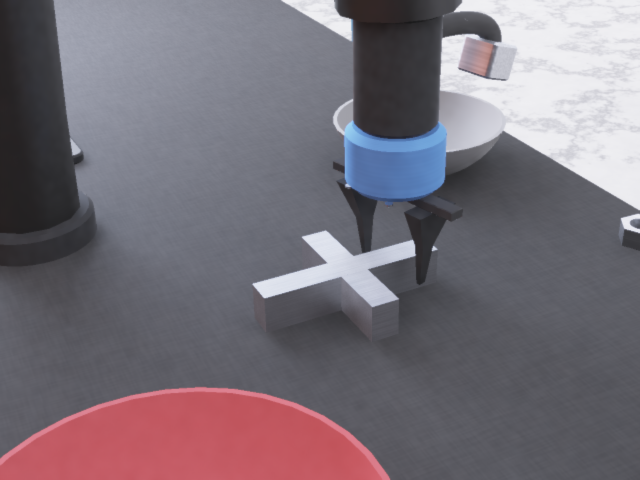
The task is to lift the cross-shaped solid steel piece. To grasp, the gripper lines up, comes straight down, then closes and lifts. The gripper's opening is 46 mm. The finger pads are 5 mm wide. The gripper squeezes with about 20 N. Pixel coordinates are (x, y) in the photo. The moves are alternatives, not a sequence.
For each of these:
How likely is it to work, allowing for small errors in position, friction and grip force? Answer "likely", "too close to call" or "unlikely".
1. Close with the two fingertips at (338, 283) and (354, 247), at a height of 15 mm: unlikely
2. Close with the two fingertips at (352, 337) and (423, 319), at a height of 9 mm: too close to call
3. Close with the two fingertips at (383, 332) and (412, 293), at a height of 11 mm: unlikely
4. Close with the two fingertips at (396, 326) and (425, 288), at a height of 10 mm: unlikely
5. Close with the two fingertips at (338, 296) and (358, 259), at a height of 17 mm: likely
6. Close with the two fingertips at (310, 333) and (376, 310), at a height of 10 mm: unlikely
